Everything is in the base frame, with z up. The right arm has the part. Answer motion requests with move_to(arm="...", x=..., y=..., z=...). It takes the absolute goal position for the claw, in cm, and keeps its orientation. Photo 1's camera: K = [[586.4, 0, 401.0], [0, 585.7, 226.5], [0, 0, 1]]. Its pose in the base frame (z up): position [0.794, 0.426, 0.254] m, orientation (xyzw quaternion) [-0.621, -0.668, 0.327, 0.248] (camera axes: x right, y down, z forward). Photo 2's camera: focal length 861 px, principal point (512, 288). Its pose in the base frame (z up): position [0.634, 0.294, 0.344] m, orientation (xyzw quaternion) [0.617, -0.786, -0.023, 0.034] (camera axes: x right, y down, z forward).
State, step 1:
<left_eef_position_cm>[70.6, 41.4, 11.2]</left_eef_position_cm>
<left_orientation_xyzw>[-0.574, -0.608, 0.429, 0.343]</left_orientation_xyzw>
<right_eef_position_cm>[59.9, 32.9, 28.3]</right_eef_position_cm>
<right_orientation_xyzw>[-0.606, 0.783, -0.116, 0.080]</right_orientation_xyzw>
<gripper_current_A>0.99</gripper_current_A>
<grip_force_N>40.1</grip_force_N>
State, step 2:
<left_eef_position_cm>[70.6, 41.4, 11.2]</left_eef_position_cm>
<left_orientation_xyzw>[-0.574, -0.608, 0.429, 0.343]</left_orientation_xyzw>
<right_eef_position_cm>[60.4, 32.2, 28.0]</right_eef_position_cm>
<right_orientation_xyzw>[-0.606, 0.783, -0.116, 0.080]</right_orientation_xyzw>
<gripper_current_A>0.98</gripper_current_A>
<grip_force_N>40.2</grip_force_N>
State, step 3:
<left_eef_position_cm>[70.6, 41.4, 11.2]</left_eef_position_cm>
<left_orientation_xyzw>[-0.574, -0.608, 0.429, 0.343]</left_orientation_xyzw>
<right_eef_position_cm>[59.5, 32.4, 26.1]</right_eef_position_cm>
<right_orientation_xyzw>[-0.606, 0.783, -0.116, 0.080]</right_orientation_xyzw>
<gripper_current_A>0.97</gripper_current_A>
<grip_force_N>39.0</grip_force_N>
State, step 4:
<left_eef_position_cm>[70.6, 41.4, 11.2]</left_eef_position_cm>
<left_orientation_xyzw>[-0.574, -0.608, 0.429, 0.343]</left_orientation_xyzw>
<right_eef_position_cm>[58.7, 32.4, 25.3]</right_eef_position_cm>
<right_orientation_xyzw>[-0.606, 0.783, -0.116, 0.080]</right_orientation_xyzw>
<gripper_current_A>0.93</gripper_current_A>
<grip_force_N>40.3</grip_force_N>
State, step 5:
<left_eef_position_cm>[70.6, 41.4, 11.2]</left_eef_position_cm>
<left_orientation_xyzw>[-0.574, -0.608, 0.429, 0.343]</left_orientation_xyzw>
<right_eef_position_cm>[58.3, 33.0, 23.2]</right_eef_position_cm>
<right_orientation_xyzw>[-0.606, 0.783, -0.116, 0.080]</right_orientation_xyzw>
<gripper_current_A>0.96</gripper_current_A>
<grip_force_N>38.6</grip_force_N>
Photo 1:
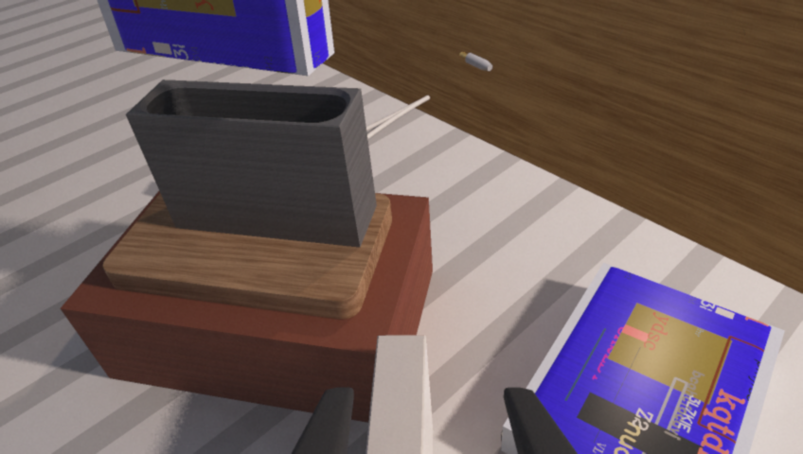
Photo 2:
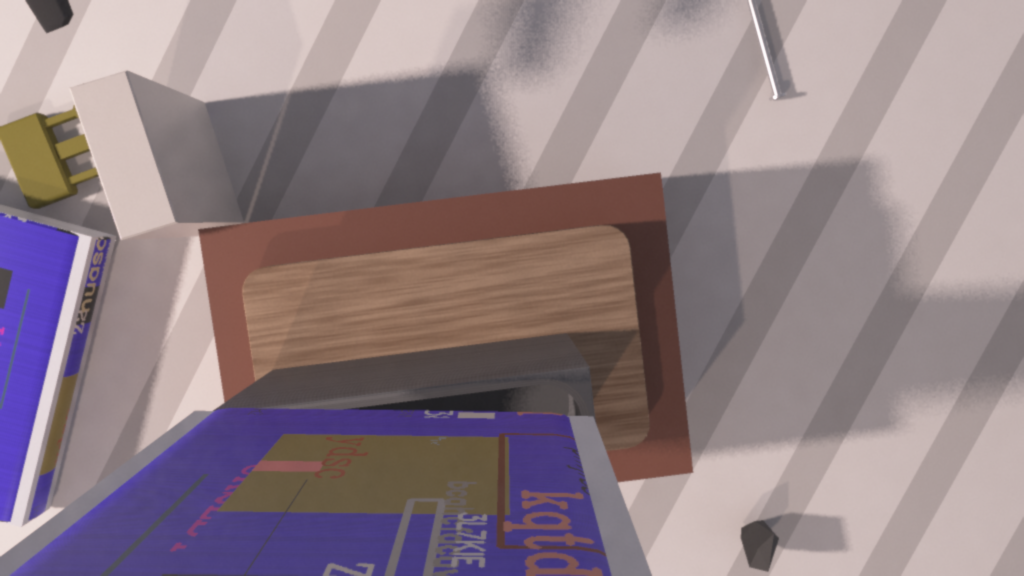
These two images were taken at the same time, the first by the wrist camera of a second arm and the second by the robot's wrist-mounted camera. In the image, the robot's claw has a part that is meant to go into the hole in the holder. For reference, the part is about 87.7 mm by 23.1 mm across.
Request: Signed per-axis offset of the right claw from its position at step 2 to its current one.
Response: [-2.1, 0.8, -4.8]
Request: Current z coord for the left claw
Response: 11.2
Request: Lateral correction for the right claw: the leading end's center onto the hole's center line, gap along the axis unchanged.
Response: move_to(arm="right", x=57.8, y=33.0, z=23.2)
